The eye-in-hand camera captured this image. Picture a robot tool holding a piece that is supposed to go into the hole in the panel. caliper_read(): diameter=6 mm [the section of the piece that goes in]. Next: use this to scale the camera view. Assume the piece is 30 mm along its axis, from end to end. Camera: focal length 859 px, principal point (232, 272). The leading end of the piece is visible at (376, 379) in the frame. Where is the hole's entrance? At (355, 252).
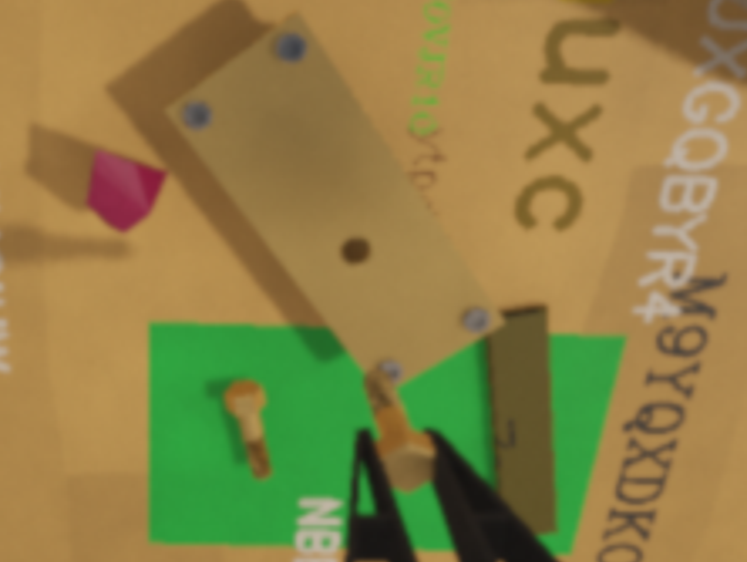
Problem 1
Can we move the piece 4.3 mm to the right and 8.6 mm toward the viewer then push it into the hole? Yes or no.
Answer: Yes. It's already straight, so go ahead.
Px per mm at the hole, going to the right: 4.1
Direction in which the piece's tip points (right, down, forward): [-0.03, -0.41, 0.91]
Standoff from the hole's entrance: 44.0 mm
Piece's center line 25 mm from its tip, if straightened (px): (399, 454)
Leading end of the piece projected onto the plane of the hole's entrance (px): (348, 287)
